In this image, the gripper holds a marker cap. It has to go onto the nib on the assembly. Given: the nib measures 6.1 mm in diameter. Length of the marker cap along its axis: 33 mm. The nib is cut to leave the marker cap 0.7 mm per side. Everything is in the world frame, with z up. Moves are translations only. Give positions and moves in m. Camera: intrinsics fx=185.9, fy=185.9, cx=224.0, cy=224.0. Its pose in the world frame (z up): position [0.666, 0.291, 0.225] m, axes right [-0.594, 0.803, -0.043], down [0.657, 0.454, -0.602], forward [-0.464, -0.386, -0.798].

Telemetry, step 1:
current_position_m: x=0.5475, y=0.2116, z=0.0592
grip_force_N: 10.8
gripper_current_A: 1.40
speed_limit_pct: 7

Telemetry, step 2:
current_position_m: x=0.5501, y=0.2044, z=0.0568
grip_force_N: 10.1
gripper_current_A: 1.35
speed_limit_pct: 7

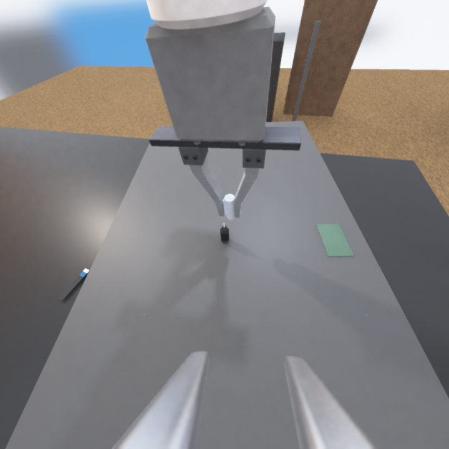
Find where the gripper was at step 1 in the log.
x=0.5475, y=0.2116, z=0.0592
